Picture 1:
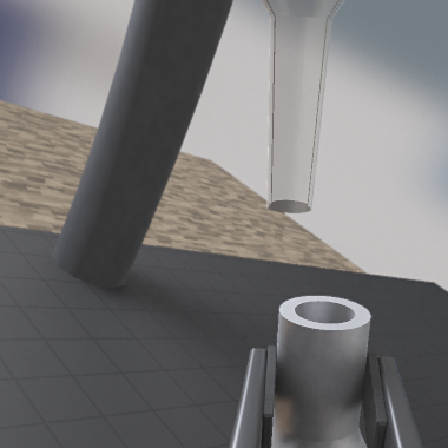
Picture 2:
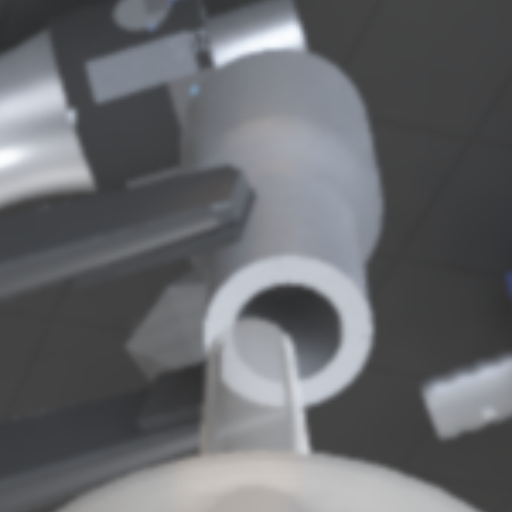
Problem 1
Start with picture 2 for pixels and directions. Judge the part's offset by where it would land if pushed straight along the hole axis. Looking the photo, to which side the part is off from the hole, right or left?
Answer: Left

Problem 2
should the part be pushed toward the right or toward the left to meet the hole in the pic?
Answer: toward the right

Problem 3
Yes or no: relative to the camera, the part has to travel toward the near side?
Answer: No

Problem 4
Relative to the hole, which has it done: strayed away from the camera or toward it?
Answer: toward
